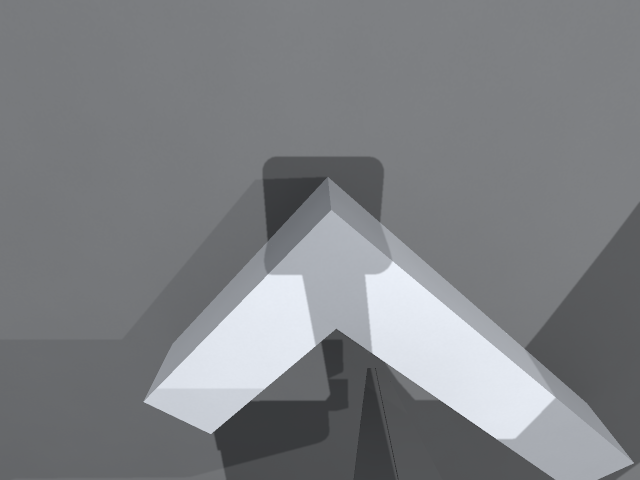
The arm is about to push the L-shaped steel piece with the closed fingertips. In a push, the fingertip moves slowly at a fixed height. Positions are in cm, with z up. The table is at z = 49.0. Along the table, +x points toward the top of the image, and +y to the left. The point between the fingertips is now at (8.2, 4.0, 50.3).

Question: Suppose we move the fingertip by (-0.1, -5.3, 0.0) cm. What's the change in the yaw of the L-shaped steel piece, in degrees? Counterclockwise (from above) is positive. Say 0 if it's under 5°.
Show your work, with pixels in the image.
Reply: The push goes from (372, 381) to (527, 381).
In the image, it goes mostly right.
The center of mass is at (404, 351). Projected to the push's height, it's at (405, 355).
The push's line passes below the center of mass.
Pushing right, below the center of mass, turns it counterclockwise.
Answer: 13

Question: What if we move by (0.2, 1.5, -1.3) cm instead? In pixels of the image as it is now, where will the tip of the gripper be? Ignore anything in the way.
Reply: (326, 347)

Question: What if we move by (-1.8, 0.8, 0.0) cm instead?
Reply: (346, 416)
